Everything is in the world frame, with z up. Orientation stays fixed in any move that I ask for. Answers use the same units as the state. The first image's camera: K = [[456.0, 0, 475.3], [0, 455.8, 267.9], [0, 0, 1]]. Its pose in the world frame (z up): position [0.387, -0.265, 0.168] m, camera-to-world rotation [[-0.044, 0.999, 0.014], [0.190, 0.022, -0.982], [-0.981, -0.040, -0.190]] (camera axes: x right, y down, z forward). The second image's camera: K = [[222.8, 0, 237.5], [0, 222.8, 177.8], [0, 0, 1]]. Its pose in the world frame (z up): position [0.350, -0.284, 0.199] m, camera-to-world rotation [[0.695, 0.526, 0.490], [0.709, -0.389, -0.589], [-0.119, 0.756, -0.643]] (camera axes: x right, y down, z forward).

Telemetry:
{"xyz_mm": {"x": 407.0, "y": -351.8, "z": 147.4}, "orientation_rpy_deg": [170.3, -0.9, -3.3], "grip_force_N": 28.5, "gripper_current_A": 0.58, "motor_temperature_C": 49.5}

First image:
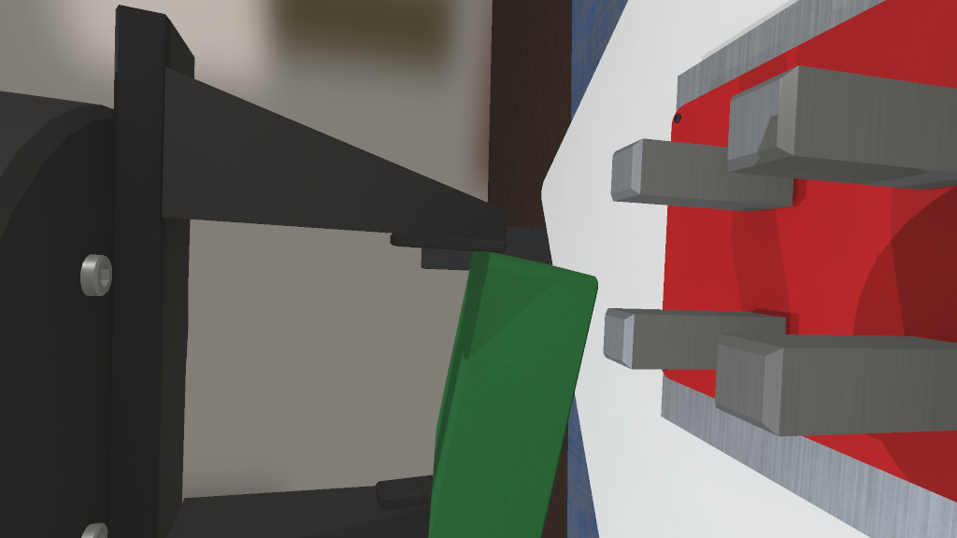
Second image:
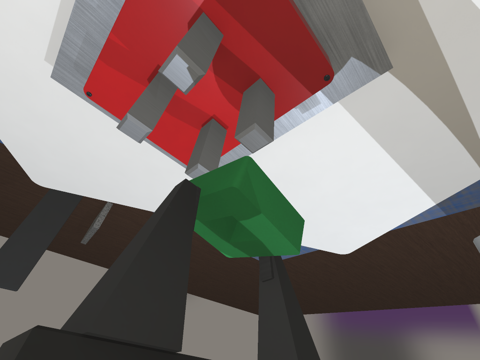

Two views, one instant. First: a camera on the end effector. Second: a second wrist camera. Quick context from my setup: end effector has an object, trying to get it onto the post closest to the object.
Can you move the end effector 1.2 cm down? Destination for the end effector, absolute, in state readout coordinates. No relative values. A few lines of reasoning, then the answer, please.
Now at {"x": 407.0, "y": -351.8, "z": 147.4}
Move by {"x": 0.0, "y": 0.0, "z": -12.0}
x: 407.0 + 0.0 = 407.0
y: -351.8 + 0.0 = -351.8
z: 147.4 - 12.0 = 135.4
Answer: {"x": 407.0, "y": -351.8, "z": 135.4}
